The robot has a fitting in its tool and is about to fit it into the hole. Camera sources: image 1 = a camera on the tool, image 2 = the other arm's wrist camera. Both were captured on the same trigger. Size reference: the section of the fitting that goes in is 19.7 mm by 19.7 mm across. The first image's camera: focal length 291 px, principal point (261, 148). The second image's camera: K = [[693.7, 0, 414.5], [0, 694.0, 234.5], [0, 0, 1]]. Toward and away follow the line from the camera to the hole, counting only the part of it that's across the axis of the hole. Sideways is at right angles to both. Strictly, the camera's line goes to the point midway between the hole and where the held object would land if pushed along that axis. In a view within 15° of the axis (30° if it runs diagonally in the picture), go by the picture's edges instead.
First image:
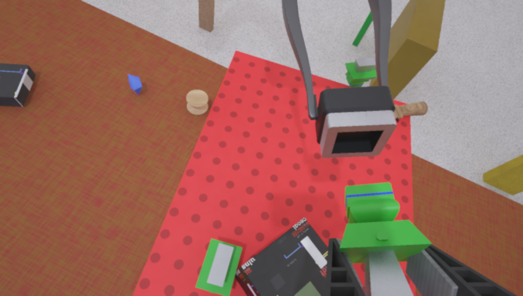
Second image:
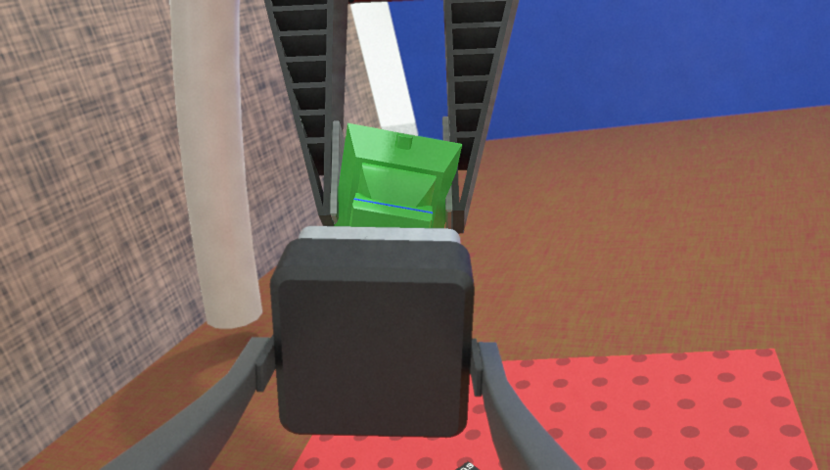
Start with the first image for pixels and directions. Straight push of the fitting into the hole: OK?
Not yet. Roll the fitting 9° clockwise, as seen from its back end. Then slide it straight in.
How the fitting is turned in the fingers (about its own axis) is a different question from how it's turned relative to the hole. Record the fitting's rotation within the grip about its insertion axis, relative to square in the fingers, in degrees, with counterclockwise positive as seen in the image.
+13°
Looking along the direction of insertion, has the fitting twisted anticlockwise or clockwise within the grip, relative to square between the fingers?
anticlockwise
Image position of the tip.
(365, 191)
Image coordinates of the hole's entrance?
(355, 142)
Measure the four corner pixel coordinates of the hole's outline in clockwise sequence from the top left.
(337, 132), (384, 130), (372, 152), (331, 153)
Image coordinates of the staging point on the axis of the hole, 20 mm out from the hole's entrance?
(362, 177)
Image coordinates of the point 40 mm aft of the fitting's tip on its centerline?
(382, 282)
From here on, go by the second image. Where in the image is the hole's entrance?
(379, 299)
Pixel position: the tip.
(385, 249)
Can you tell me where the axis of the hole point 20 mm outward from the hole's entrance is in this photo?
(385, 260)
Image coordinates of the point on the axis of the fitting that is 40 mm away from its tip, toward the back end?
(393, 197)
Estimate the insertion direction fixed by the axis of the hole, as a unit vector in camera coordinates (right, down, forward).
[-0.01, 0.38, -0.92]
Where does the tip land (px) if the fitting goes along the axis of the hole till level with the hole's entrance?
(379, 300)
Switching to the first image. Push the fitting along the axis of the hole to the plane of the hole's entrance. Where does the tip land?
(356, 143)
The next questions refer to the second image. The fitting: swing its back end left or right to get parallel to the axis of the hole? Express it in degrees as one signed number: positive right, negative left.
0
